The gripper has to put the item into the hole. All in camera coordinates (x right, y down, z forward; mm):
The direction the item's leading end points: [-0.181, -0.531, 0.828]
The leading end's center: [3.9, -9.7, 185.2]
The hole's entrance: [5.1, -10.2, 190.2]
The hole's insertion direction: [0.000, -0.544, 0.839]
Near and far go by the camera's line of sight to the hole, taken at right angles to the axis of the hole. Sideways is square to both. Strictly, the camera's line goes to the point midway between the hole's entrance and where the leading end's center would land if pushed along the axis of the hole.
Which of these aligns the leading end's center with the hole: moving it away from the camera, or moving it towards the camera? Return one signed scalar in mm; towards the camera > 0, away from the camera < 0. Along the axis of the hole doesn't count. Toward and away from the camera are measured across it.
-2.3
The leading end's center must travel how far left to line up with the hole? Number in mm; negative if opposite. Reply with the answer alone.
-1.0
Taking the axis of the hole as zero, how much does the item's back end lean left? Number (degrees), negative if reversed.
-10
